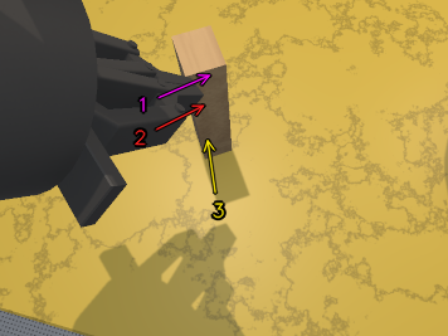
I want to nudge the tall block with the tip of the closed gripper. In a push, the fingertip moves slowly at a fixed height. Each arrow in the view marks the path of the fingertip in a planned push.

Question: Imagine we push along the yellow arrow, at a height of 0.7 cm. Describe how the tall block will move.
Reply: It slides, and turns clockwise by about 40° (seen from above).
